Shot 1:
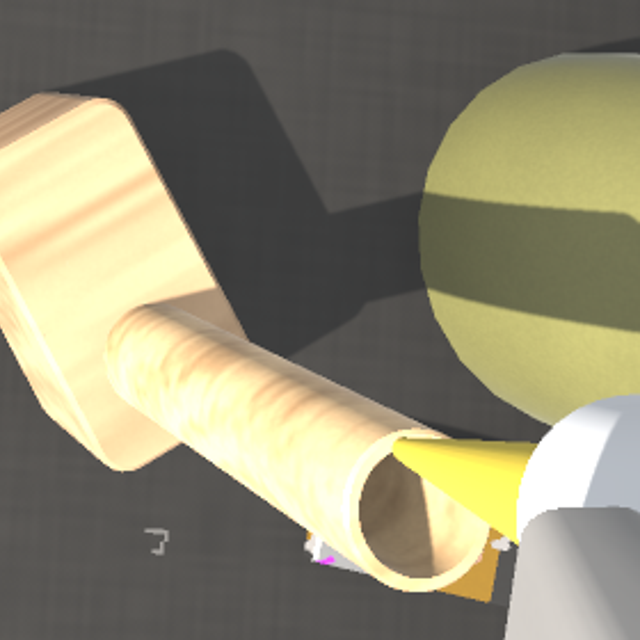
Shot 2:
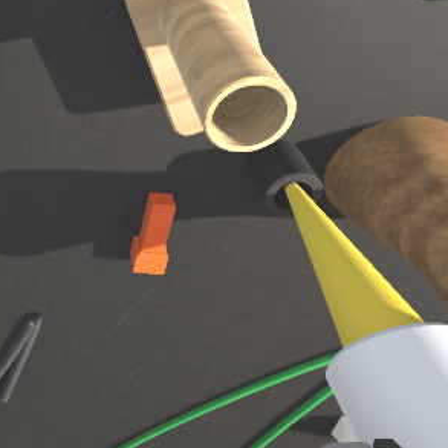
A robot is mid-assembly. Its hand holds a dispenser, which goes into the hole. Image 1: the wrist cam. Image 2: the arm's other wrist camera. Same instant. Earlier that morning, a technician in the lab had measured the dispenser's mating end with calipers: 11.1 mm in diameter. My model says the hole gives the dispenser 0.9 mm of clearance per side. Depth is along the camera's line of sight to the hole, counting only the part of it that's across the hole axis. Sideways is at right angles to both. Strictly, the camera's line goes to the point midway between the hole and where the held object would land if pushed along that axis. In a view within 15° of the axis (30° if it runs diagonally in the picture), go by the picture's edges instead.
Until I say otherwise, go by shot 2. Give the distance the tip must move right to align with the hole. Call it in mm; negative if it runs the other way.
0
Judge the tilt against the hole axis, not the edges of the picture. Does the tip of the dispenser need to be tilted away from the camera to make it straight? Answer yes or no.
yes
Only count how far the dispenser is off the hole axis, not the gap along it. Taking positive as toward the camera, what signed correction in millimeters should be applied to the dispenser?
+12 mm
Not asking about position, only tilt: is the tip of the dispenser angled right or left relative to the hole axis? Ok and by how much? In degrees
Left, 1 degree
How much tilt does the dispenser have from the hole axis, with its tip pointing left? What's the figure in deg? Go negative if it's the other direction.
1
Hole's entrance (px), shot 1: [420, 511]
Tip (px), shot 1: [404, 449]
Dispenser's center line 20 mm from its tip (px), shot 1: [533, 495]
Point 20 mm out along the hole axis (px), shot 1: [578, 604]
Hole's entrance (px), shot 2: [249, 116]
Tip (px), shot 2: [291, 187]
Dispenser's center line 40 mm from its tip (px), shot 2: [425, 404]
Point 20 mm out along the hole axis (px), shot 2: [284, 177]
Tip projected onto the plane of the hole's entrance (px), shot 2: [275, 160]
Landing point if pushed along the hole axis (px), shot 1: [346, 419]
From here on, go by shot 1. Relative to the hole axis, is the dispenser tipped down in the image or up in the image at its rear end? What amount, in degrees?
Up, 4 degrees
